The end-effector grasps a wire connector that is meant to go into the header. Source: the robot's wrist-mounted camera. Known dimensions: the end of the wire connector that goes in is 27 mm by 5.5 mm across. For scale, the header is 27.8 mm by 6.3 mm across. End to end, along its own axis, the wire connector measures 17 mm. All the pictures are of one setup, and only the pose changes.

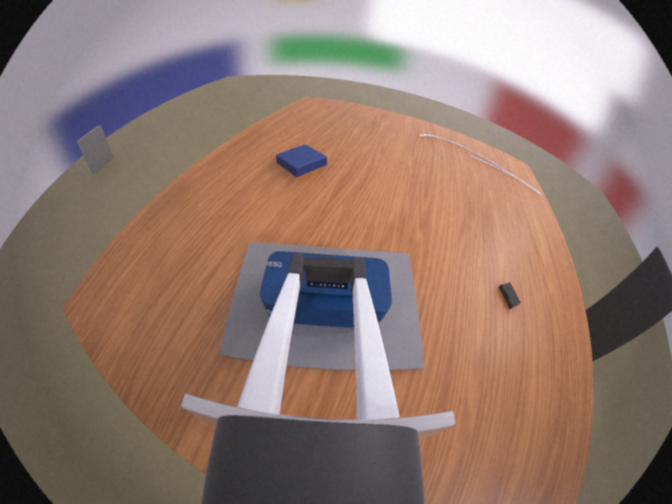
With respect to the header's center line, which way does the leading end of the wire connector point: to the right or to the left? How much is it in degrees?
2° right
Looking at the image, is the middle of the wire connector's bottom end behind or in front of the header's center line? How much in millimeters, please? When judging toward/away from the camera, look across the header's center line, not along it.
2 mm in front
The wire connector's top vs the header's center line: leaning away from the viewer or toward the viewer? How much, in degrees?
2° away
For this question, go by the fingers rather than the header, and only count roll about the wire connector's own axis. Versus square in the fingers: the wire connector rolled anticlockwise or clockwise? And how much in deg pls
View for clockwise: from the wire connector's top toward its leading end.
0°

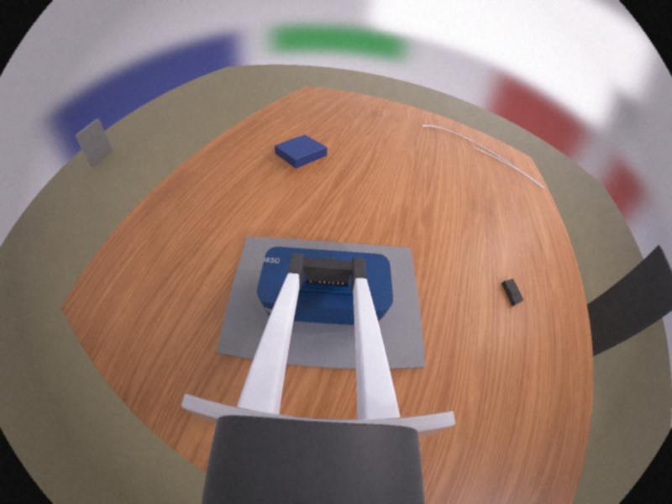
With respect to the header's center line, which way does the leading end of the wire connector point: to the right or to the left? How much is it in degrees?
0°
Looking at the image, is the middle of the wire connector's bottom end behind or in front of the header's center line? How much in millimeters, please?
0 mm
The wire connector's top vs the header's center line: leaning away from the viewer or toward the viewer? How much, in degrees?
0°
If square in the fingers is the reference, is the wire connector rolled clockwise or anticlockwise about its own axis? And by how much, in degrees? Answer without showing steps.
0°

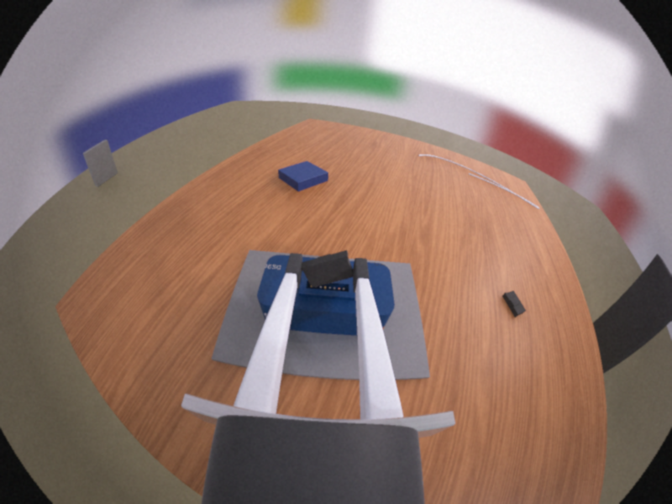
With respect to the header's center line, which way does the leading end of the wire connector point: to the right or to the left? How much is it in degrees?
23° right
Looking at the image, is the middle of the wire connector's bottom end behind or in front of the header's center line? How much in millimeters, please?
1 mm in front
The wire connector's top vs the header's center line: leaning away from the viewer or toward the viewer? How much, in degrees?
8° away
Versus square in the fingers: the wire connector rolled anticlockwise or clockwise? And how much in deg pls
1° anticlockwise

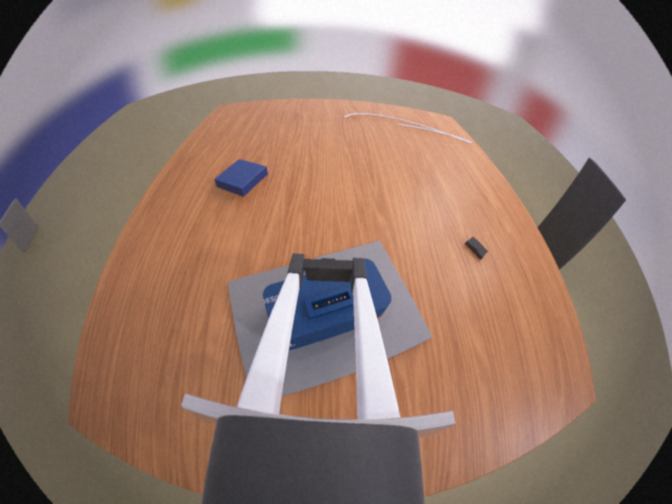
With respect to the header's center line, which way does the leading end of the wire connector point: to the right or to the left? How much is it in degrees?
4° right
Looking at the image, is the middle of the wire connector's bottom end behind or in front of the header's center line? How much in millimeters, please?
6 mm behind
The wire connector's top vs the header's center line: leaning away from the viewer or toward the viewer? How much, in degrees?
1° toward
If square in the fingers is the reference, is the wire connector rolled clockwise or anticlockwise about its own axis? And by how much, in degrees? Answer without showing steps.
0°

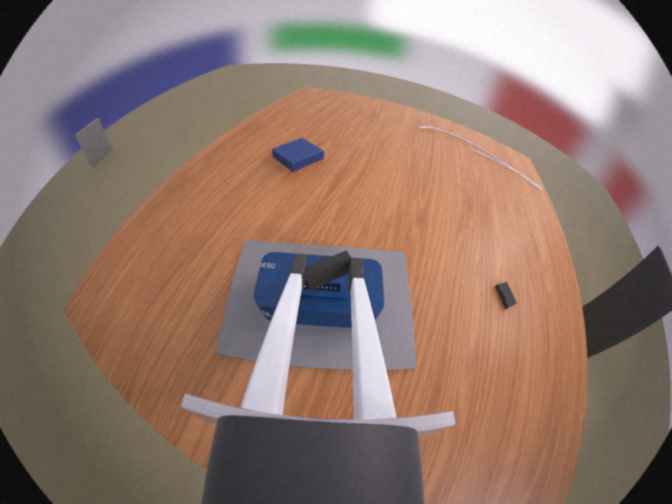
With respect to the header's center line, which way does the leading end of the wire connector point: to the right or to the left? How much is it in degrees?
8° right
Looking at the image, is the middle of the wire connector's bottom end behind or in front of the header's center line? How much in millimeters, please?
0 mm
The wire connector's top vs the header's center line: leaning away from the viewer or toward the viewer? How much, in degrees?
4° away
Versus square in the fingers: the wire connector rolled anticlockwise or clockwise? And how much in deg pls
28° anticlockwise

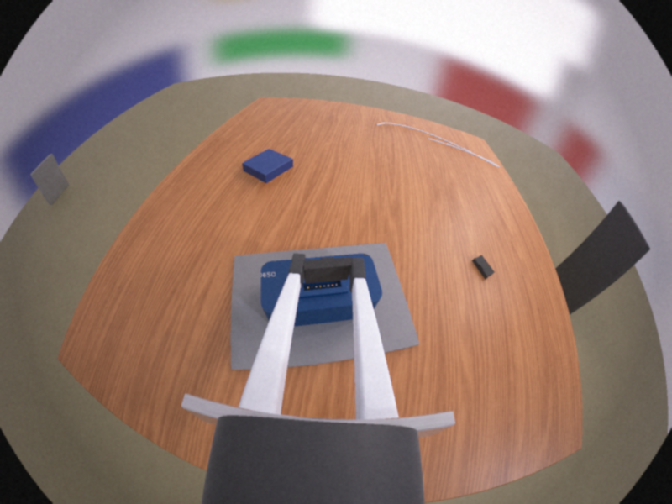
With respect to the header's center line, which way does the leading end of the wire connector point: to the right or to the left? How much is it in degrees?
2° left
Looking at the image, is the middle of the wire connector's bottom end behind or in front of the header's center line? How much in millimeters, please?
7 mm in front
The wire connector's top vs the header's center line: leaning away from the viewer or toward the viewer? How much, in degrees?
2° away
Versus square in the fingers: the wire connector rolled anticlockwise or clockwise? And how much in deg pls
13° anticlockwise

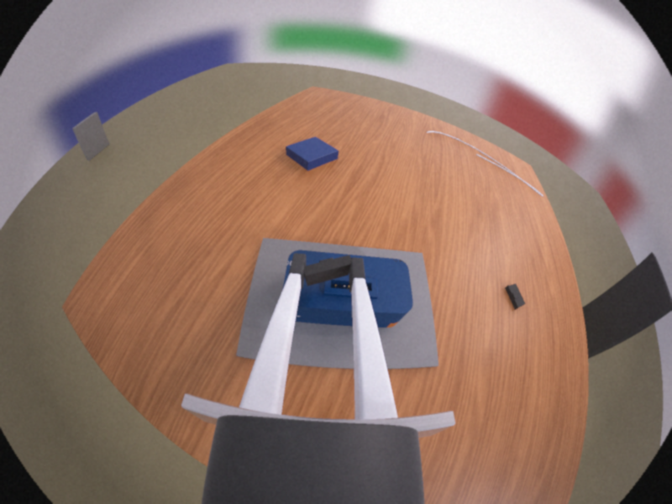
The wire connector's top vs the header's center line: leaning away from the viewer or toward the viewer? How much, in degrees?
5° toward
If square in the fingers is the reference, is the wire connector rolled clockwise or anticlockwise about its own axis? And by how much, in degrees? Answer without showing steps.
21° anticlockwise

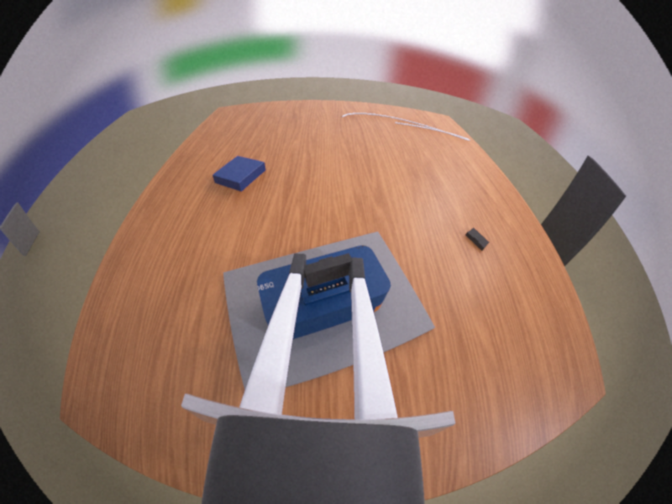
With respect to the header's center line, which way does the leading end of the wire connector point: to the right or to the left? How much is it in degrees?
0°
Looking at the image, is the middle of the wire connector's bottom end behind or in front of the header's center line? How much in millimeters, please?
0 mm
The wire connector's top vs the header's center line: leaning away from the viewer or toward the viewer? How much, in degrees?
0°
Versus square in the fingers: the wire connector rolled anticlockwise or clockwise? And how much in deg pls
23° anticlockwise
